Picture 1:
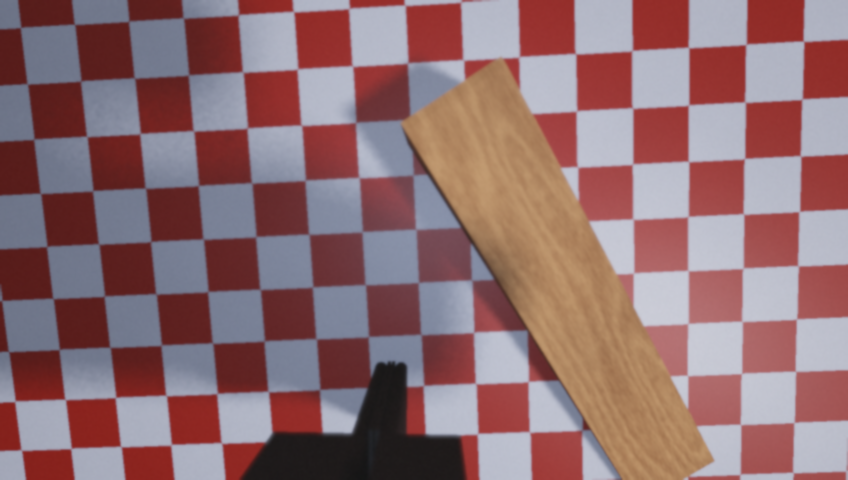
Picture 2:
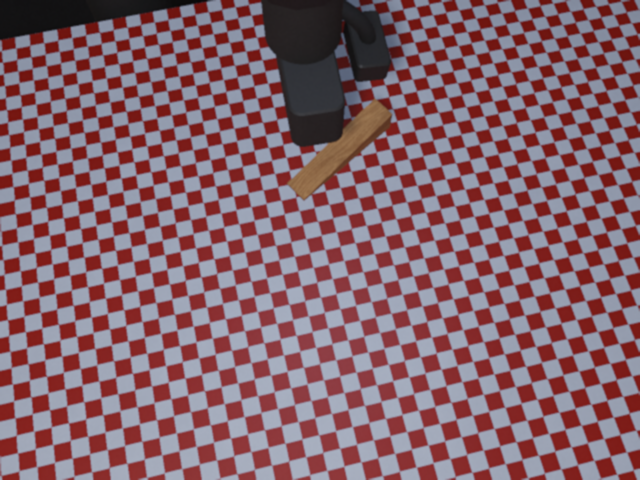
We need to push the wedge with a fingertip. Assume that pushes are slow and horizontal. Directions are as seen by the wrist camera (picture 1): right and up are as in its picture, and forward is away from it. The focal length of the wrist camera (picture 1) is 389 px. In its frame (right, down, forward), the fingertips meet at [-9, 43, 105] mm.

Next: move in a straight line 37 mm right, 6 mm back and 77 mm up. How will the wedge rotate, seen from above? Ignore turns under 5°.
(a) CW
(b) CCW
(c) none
a

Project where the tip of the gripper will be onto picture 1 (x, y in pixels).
[533, 107]

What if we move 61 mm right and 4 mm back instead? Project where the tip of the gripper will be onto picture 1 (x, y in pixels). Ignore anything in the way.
[623, 405]

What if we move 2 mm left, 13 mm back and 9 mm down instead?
[378, 458]

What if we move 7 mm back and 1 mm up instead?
[389, 408]

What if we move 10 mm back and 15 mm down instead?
[388, 477]
